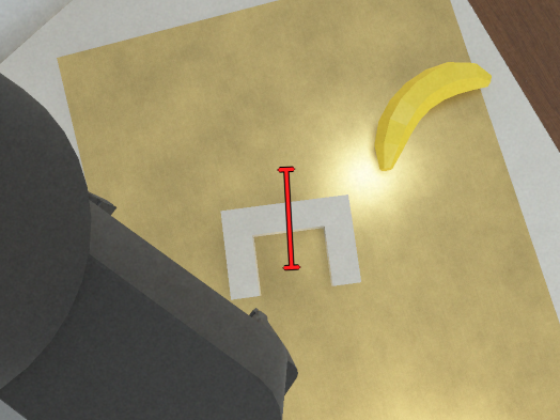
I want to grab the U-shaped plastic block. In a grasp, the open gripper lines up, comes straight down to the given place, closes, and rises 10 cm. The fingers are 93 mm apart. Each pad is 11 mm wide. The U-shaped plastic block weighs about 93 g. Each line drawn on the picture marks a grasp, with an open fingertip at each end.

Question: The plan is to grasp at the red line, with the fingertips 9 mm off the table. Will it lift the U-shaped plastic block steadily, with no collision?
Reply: Yes
